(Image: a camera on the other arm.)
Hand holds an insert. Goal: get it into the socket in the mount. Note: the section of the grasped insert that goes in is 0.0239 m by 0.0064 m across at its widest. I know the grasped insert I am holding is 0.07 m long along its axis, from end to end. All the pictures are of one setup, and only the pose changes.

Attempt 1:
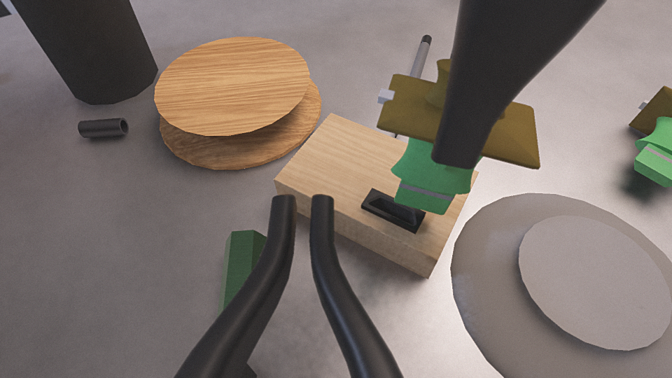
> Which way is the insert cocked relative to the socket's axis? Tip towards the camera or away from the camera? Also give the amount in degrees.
5.5° towards
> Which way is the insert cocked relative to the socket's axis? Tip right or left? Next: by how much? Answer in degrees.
5.2° left
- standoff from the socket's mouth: 6 mm

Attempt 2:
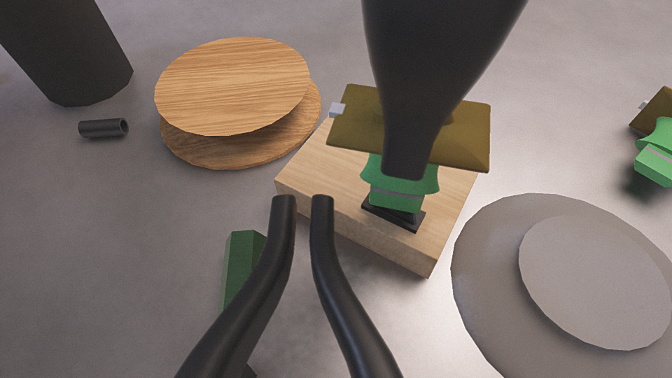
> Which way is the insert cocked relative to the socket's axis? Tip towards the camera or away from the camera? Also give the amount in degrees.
0.0°
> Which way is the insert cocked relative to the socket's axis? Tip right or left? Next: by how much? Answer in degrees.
0.0°
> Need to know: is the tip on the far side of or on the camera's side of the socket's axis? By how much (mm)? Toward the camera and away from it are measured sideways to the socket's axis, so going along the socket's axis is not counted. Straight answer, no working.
0 mm
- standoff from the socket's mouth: 4 mm

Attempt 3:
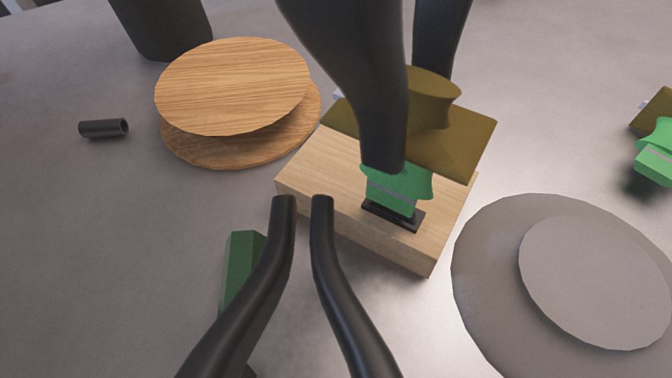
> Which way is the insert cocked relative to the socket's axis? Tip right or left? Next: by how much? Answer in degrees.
1.1° left
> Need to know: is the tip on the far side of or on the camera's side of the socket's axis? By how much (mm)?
1 mm to the camera's side
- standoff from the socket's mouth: 6 mm

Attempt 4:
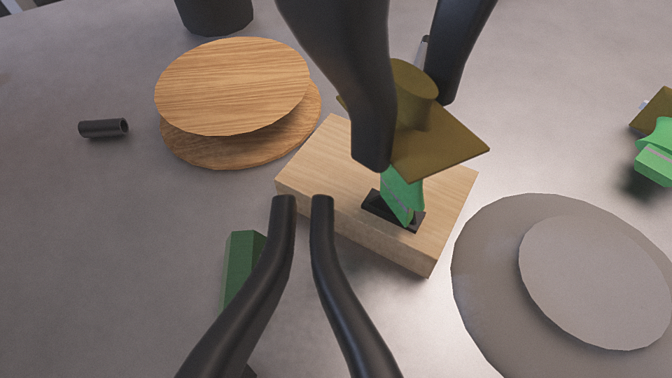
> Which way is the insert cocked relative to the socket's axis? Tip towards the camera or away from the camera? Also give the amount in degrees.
5.2° towards
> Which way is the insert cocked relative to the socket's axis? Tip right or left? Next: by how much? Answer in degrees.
4.4° right
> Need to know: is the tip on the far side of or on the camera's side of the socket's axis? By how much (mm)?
1 mm to the camera's side
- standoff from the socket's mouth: 2 mm

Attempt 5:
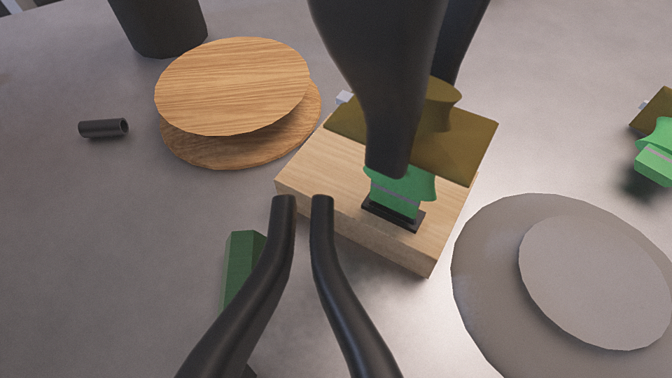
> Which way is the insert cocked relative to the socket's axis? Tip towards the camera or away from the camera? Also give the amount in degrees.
0.0°
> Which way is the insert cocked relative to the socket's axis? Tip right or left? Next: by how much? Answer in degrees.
0.0°
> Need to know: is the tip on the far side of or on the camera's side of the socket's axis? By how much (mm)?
0 mm
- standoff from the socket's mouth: 4 mm

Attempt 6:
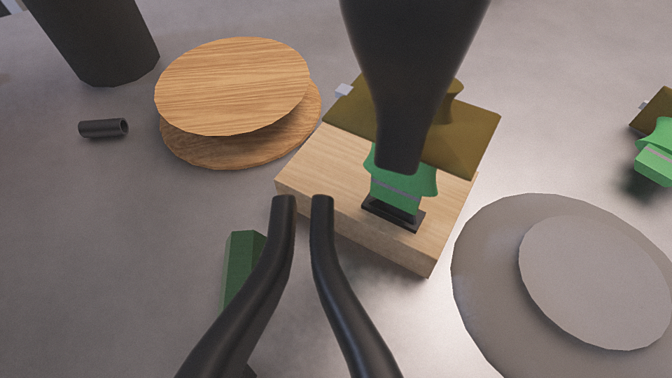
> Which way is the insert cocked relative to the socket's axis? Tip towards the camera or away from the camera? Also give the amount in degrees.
0.1° towards
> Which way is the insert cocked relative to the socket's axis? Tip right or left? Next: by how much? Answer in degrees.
0.2° right
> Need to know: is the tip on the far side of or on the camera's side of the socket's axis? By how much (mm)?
0 mm
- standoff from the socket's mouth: 7 mm

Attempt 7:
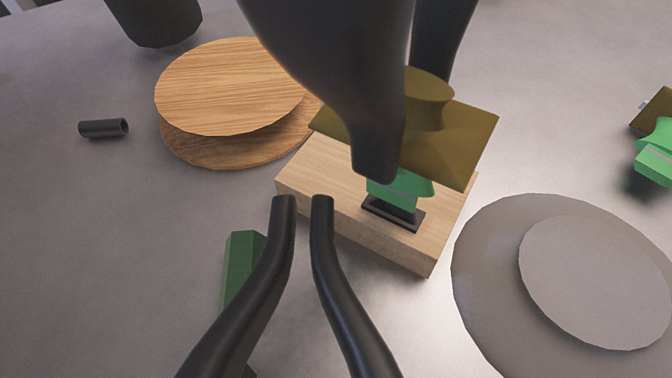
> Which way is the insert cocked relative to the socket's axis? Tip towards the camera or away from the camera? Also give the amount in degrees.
5.9° away
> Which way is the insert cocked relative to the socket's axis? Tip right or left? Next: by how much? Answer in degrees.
1.6° right
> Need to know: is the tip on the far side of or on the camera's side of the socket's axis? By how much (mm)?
2 mm to the camera's side
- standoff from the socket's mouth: 11 mm

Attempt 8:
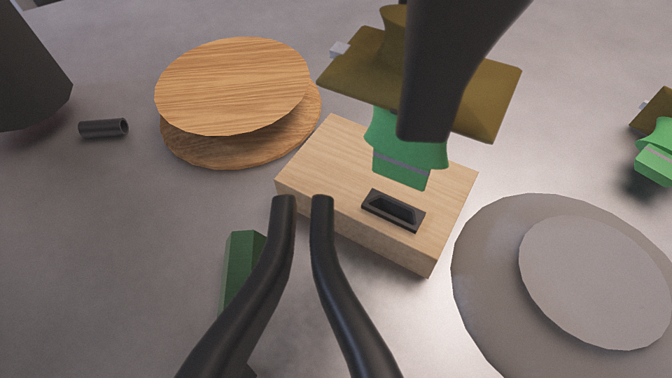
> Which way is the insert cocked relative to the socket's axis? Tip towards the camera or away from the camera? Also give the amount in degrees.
2.0° away
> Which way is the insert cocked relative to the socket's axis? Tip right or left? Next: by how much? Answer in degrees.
0.6° right
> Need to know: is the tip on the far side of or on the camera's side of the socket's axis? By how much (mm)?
0 mm
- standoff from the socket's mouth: 25 mm
